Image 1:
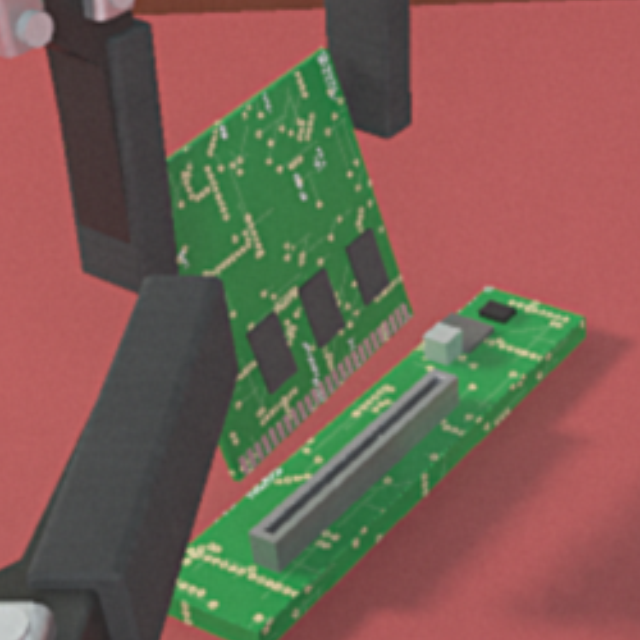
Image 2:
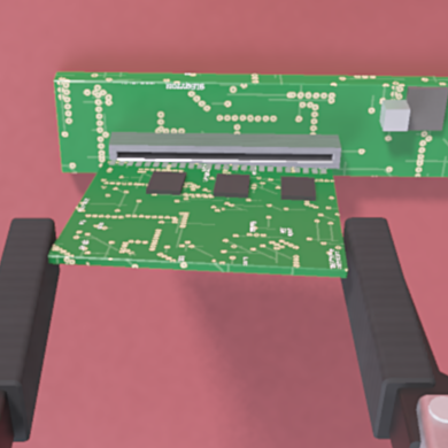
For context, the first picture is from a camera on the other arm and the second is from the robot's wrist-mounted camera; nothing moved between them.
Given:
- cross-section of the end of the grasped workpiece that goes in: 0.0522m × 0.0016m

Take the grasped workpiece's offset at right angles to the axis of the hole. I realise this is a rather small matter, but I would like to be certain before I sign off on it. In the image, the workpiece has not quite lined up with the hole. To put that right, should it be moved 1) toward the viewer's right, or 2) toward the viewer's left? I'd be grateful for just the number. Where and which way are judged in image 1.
1
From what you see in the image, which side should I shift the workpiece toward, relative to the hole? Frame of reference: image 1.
The right
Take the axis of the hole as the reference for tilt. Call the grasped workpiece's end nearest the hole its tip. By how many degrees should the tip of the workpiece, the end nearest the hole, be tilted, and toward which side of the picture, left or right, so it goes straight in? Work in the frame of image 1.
10.9° to the left
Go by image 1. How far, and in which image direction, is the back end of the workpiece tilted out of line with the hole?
10.9° to the left
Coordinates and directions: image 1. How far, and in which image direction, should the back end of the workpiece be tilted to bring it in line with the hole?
10.9° to the right
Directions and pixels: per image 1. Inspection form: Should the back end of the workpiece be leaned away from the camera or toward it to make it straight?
The back end should be leaned 3.9° toward the camera.
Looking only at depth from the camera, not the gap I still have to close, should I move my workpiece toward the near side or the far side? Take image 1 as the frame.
Toward the near side.
